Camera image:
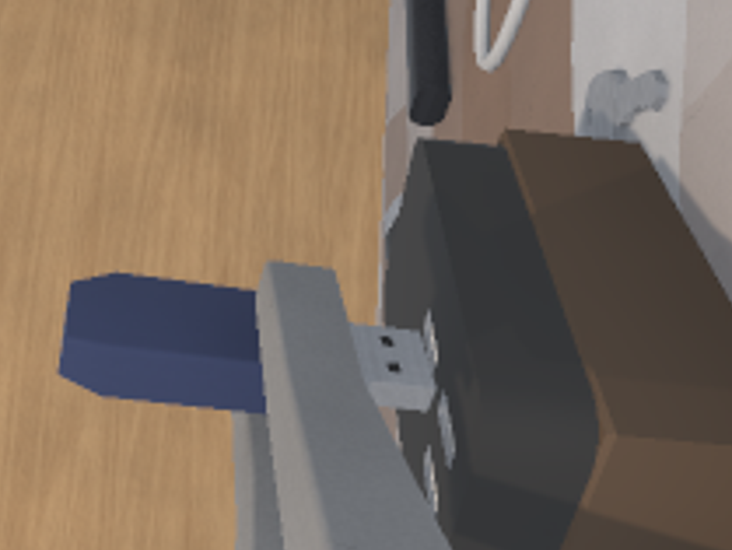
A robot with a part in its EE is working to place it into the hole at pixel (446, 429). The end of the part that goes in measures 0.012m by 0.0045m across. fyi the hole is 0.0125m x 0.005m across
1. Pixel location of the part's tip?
(424, 370)
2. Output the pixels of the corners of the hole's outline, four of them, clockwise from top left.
(444, 388), (455, 448), (448, 472), (437, 411)
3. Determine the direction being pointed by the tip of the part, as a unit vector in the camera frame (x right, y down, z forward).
[0.97, 0.14, 0.17]
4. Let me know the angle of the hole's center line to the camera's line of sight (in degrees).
76°
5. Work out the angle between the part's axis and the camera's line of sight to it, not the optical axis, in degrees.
70°
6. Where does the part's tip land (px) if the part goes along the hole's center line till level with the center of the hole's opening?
(470, 375)
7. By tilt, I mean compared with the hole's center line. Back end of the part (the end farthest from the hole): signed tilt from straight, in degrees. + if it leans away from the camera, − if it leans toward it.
-8°
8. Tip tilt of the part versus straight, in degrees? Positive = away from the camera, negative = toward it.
+8°
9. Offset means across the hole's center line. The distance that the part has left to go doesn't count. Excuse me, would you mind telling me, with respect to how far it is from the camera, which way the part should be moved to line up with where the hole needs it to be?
Farther from the camera
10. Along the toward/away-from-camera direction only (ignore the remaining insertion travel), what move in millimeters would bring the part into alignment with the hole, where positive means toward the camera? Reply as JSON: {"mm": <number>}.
{"mm": -12.5}
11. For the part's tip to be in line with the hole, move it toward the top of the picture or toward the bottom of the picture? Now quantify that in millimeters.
Down, 8.2 mm
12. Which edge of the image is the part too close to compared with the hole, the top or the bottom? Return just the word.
top
